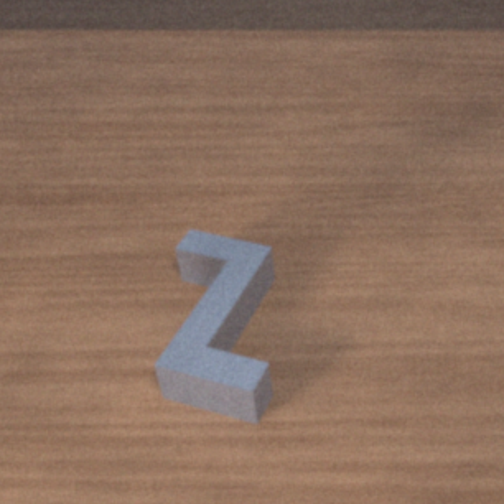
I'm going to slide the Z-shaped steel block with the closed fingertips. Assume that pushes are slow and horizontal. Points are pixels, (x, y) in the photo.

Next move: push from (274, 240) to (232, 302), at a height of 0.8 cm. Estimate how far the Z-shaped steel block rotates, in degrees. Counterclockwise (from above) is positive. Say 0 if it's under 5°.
0
